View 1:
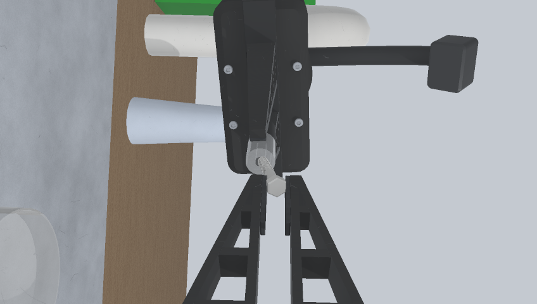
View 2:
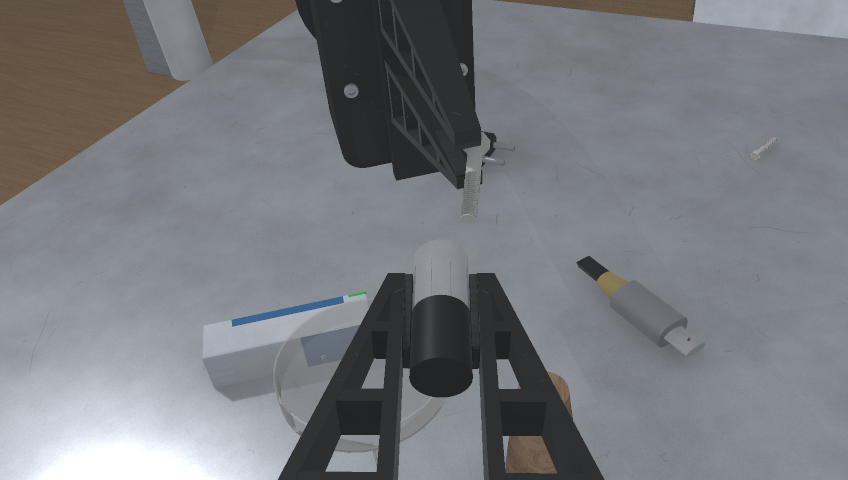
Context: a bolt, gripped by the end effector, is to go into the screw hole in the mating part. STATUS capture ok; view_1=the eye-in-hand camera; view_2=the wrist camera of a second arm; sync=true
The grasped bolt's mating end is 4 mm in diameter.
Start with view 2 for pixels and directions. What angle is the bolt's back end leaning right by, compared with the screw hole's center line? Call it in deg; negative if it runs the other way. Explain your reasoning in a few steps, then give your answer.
Tip at (468, 219)
20 mm back along its center line: (474, 158)
If it were straight, that would be at (466, 170)
The difference has a component of 8.4 px right
At about 3.87 px/mm, that's 8.4 / 3.87 = 2.2 mm
Its back end leans asin(2.2 / 20) = 6° that way, so its tip points left
Answer: +6

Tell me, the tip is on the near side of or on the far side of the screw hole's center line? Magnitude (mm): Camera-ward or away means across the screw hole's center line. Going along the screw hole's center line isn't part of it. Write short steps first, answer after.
View 2: tip at (468, 219), screw hole at (441, 259)
View 1: tip at (262, 161), screw hole at (260, 161)
Let g be the gap along the axis, d the offset away from view 2's camera, and s the offset to the right in view 2
s ≈ 6.6 mm
In view 2 it looks 9.7 mm out along the axis: 0.68 g - 0.74 d + 0.02 s = 9.7
In view 1 it looks 0.8 mm across the axis (right is positive): -0.99 d - 0.1 s = 0.8
Solving: g = 12.5 mm, d = -1.5 mm
Answer: Near side, 1.5 mm

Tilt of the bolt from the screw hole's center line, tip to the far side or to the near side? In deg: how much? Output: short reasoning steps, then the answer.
Tip at (468, 219)
20 mm back along its center line: (474, 158)
If it were straight, that would be at (466, 170)
The difference has a component of 14.1 px to the near side
At about 3.18 px/mm, that's 14.1 / 3.18 = 4.4 mm
Its back end leans asin(4.4 / 20) = 13° that way, so its tip points to the far side
Answer: Far side, 13°

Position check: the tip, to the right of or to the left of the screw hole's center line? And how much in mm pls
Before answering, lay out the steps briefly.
Tip at (468, 219), screw hole at (441, 259)
Gap along the axis ≈ 12.5 mm
Pushed straight in, it lands at (470, 254)
Its miss has a component of 29.1 px right
Scale that way ≈ 4.38 px/mm
Offset = 29.1 / 4.38 = 6.6 mm
Answer: Right, 6.6 mm
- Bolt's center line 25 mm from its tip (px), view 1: (276, 186)
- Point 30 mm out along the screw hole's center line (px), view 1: (257, 199)
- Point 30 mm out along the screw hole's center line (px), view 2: (441, 182)
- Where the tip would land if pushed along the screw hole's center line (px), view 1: (263, 147)
